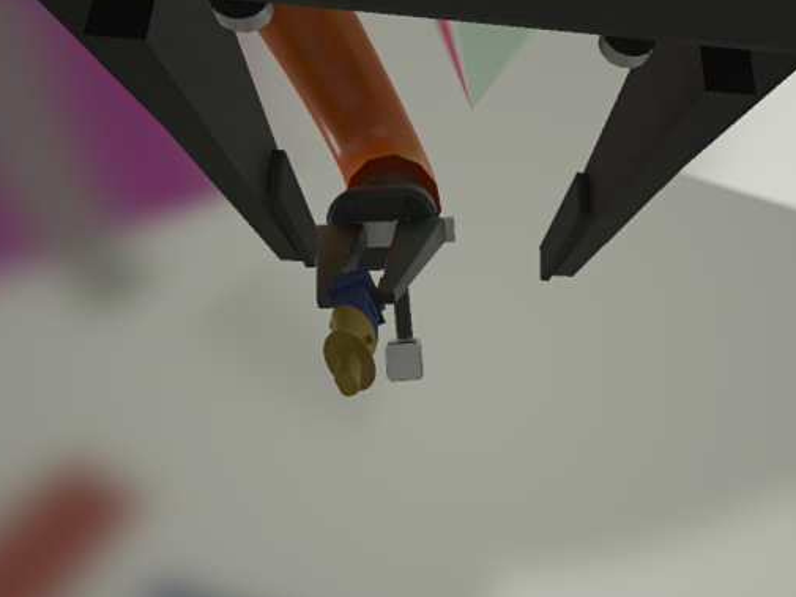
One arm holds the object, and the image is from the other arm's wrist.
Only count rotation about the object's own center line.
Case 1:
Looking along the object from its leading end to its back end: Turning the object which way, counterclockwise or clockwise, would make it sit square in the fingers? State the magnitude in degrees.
16° clockwise
